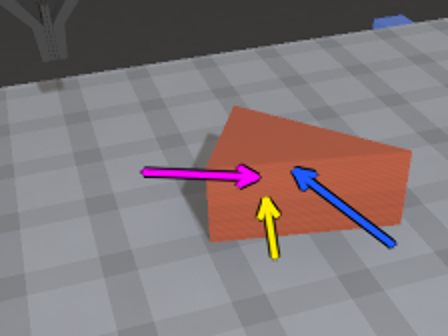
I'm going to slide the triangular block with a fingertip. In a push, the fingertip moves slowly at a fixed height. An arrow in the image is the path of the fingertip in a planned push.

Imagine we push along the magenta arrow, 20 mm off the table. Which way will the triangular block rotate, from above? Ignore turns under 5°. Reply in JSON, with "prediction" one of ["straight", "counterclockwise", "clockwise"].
{"prediction": "straight"}
